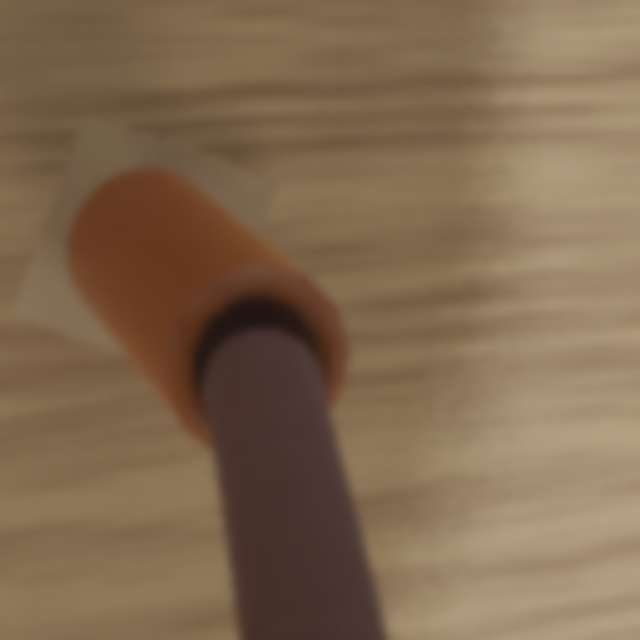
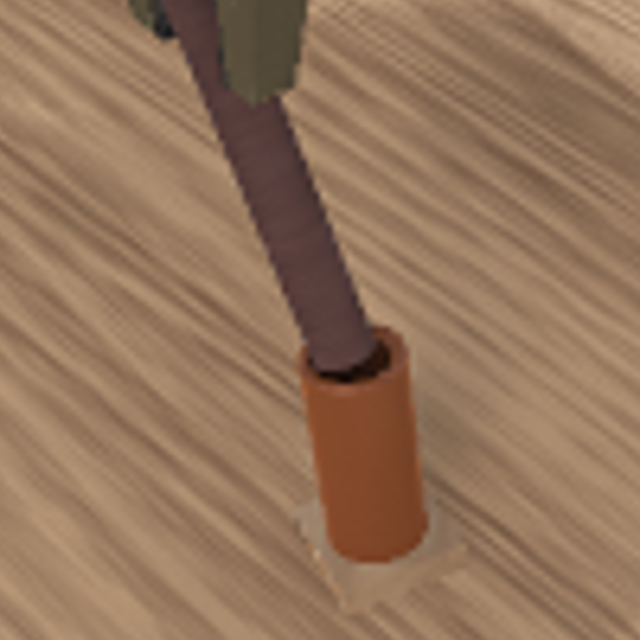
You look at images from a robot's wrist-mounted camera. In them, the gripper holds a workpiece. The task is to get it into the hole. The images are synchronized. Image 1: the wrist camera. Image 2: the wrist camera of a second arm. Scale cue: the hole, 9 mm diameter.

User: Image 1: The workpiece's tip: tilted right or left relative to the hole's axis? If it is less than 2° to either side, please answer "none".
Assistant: Right
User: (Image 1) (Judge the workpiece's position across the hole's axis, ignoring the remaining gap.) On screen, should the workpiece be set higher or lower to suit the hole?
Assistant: higher
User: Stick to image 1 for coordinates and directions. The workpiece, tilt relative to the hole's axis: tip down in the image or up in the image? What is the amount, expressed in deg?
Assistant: 6.3° up
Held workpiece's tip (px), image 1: (261, 385)
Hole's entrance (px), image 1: (259, 365)
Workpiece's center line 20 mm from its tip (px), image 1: (292, 529)
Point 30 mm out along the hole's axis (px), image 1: (429, 549)
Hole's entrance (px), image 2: (351, 354)
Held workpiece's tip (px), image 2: (344, 350)
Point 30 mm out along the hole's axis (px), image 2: (321, 140)
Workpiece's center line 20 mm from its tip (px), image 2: (286, 209)
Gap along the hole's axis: 0.11 cm
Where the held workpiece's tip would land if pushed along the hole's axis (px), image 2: (345, 357)
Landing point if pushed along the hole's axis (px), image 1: (256, 380)
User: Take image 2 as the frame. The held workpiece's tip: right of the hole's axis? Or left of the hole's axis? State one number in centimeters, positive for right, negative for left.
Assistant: -0.09
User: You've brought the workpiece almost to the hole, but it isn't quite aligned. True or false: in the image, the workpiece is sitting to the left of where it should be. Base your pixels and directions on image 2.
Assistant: True
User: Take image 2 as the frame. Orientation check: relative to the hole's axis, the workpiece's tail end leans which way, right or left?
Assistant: Left
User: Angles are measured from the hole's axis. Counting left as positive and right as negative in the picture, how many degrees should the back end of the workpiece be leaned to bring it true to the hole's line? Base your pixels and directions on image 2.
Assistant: -11.8°
